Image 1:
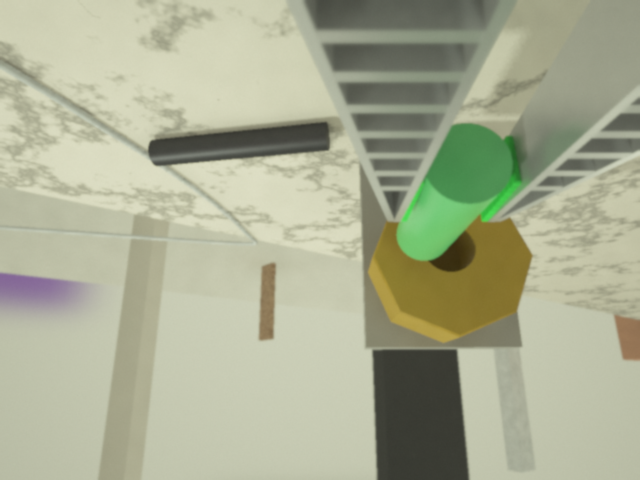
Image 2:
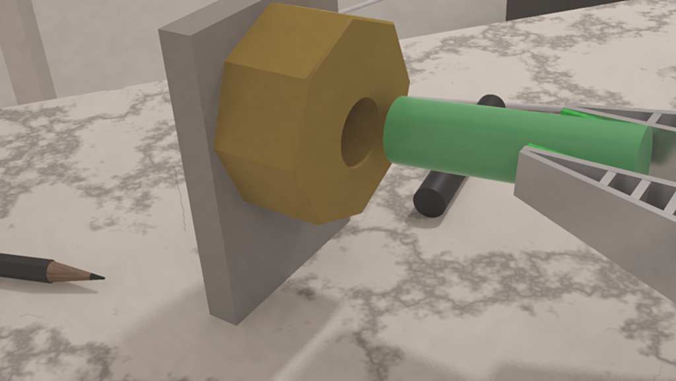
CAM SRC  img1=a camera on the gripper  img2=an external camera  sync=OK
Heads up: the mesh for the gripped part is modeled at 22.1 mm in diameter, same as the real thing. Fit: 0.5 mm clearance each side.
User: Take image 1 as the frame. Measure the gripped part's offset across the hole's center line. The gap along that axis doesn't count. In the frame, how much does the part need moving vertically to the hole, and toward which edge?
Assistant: 3.0 mm, toward the bottom edge
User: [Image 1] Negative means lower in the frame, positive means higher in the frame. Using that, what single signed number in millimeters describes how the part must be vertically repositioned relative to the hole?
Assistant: -3.0 mm
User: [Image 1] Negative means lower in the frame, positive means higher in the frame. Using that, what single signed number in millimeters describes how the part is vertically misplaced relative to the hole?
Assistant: +3.0 mm
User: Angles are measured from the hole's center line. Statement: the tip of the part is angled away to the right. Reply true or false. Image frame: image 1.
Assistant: true
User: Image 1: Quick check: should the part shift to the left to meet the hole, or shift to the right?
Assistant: It should shift to the right.
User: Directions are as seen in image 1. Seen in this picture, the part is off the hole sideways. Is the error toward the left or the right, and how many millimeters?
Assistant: Toward the left, 12.3 mm
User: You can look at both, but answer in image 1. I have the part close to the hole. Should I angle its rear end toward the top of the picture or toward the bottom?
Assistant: Top
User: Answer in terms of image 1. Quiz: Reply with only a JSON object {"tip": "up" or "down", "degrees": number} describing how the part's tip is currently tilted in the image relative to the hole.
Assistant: {"tip": "up", "degrees": 4}
